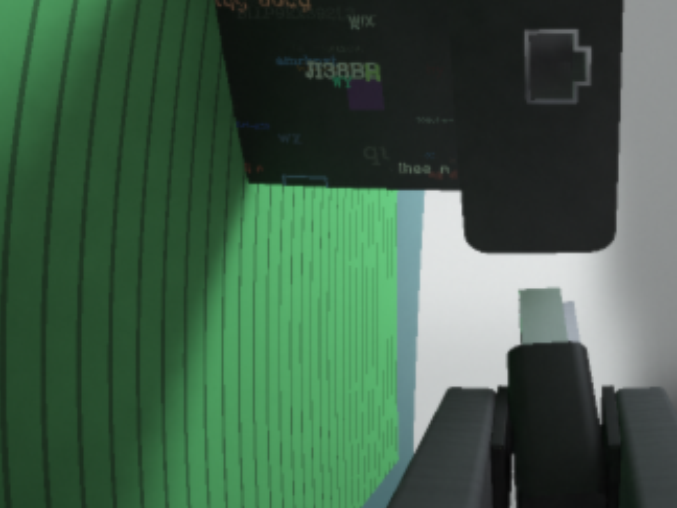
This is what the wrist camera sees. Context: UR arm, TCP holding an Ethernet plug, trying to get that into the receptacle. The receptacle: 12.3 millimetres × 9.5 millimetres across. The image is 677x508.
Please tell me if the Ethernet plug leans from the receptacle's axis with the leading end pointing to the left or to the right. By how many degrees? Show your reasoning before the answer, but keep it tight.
Leading end at [539, 312]
30 mm back along its center line: [556, 458]
If it were straight, that would be at [541, 458]
The difference has a component of 15.1 px to the right
At about 7.51 px/mm, that's 15.1 / 7.51 = 2.0 mm
Its rear end leans asin(2.0 / 30) = 4° that way, so its leading end points to the left
So: Left, 4°
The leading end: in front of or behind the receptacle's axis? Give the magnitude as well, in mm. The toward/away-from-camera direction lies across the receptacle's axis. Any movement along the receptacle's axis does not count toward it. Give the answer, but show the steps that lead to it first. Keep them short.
Leading end at [539, 312], receptacle at [551, 67]
Gap along the axis ≈ 23.2 mm
Pushed straight in, it lands at [539, 228]
Its miss has a component of 161.0 px away from the viewer
Scale that way ≈ 4.76 px/mm
Offset = 161.0 / 4.76 = 33.8 mm
So: Behind, 33.8 mm
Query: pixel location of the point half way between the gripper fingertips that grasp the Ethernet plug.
[555, 433]
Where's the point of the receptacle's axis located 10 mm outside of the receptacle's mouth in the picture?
[552, 95]
